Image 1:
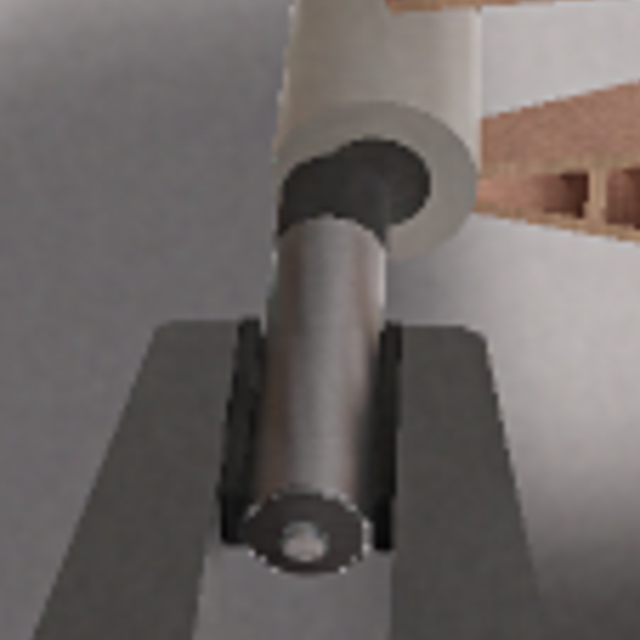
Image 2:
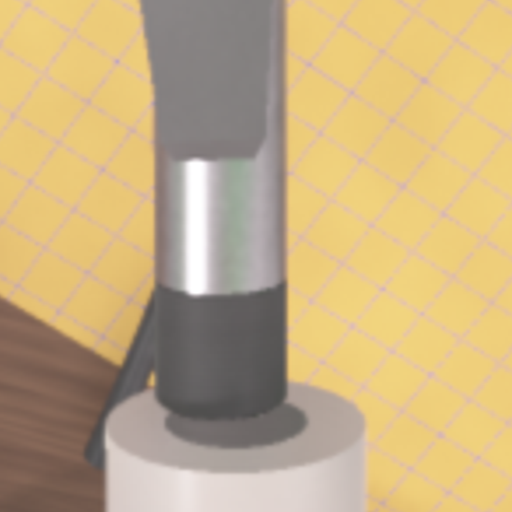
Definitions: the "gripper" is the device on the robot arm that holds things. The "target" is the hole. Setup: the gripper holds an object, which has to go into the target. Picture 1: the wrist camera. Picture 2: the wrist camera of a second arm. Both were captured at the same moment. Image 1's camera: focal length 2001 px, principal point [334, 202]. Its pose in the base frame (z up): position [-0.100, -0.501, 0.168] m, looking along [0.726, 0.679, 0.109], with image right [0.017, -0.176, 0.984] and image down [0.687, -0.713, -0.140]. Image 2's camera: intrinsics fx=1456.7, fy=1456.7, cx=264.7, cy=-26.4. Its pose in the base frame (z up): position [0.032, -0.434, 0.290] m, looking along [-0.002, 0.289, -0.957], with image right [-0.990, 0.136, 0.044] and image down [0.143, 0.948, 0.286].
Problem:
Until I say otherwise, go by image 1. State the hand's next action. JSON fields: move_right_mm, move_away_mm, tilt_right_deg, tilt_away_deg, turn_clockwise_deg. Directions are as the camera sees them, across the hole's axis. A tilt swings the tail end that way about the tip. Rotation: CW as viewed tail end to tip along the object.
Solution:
{"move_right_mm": 3.7, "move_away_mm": -1.5, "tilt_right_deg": 0, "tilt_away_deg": 0, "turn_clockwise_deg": 0}
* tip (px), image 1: [334, 195]
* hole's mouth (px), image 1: [374, 183]
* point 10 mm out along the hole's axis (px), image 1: [370, 249]
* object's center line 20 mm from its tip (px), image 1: [322, 333]
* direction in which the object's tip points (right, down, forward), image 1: [0.05, -0.62, 0.78]
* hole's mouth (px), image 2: [236, 420]
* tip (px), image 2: [221, 398]
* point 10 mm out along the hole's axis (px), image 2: [236, 292]
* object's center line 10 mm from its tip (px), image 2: [220, 274]
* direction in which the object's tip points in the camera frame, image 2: [0.00, 1.00, 0.06]
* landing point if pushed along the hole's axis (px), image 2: [221, 403]
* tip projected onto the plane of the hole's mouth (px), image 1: [335, 192]

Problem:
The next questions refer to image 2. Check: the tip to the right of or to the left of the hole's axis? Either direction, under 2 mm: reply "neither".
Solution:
neither

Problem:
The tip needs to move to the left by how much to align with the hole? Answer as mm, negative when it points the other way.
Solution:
-1
